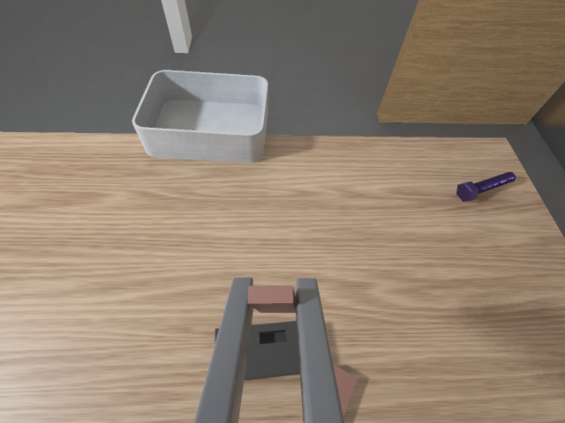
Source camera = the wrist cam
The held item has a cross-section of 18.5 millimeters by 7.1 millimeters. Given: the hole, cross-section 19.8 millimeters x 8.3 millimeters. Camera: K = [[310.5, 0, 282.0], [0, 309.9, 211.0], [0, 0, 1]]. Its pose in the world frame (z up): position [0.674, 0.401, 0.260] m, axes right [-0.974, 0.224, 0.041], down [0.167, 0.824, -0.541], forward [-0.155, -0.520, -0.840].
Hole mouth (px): (272, 336)
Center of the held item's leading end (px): (278, 305)
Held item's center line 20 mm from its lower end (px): (274, 300)
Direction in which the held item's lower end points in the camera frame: [0.08, 0.40, 0.91]
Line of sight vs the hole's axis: 11°

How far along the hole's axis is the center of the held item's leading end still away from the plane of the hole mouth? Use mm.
Can't tell exactly when looking along the axis: about 62 to 88 mm. A look from the side would settle it.
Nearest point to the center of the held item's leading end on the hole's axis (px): (275, 305)
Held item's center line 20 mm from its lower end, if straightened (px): (279, 293)
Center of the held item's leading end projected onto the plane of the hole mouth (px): (275, 336)

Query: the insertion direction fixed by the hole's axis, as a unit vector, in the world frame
[0.00, 0.00, -1.00]

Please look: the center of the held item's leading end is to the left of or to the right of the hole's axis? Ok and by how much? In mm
Right, 1.7 mm

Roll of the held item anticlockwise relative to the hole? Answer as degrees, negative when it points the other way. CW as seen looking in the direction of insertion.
-6

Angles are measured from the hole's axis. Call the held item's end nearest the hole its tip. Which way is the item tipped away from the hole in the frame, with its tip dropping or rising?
rising

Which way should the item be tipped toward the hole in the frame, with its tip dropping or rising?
dropping
